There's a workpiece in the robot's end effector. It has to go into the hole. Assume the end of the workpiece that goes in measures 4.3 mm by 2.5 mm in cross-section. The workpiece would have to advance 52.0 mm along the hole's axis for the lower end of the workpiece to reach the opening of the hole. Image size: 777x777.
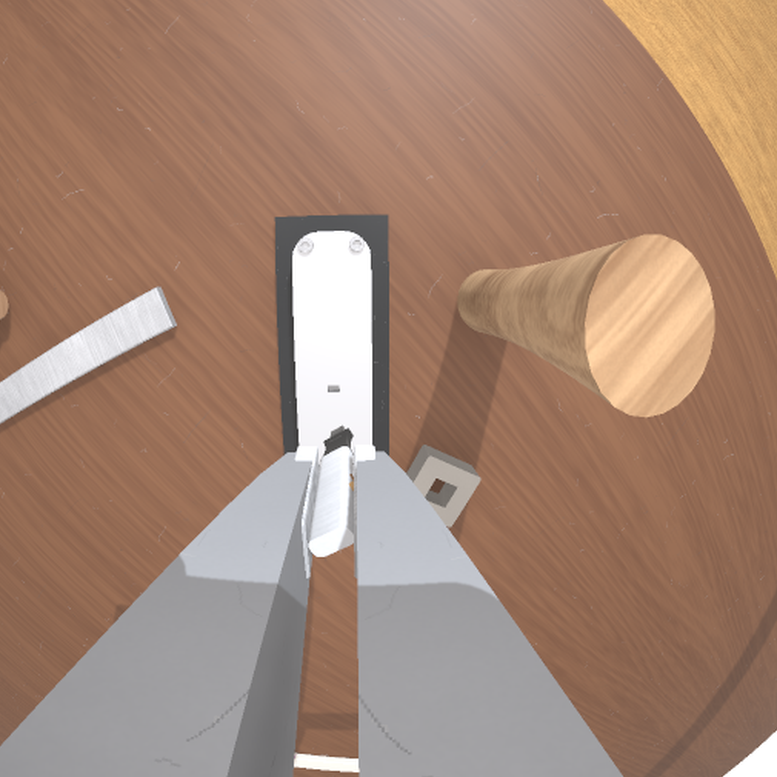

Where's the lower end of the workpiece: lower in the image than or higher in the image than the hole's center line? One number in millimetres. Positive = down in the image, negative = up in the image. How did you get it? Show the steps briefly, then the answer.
Tip at (338, 431), hole at (333, 388)
Gap along the axis ≈ 52.0 mm
Pushed straight in, it lands at (339, 389)
Its miss has a component of 0.6 px down in the image
Scale that way ≈ 2.38 px/mm
Offset = 0.6 / 2.38 = 0.3 mm
Final answer: 0.3

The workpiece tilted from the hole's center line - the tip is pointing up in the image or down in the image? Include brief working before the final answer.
Tip at (338, 431)
50 mm back along its center line: (332, 529)
If it were straight, that would be at (338, 518)
The difference has a component of 10.8 px down in the image
At about 4.47 px/mm, that's 10.8 / 4.47 = 2.4 mm
Its rear end leans asin(2.4 / 50) = 3° that way, so its tip points up in the image
Final answer: Up

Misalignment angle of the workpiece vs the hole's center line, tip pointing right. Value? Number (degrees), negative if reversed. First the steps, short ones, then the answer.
Tip at (338, 431)
50 mm back along its center line: (332, 529)
If it were straight, that would be at (338, 518)
The difference has a component of 6.2 px left
At about 5.34 px/mm, that's 6.2 / 5.34 = 1.2 mm
Its rear end leans asin(1.2 / 50) = 1° that way, so its tip points right
Final answer: 1

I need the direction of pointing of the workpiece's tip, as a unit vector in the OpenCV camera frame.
[-0.01, -0.23, 0.97]

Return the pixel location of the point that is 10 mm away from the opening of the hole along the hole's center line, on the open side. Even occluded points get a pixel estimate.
(333, 394)

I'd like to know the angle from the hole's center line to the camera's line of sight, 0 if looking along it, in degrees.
14 deg
